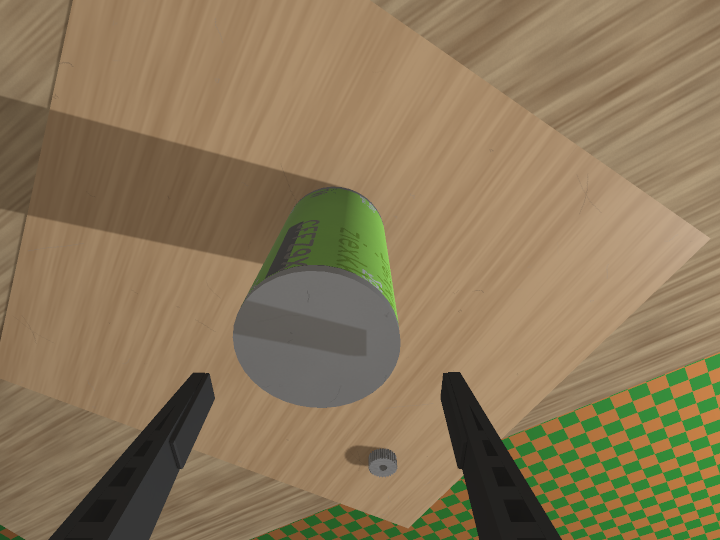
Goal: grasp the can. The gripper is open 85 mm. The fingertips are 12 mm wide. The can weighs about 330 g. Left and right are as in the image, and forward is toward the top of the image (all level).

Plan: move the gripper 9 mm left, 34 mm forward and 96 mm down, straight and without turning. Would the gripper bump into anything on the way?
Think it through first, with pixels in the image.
Path of the gripper's tip: [326, 385] to [322, 216]
Height above the table: 136 mm to 40 mm
Nothing is in the way.
Answer: No.
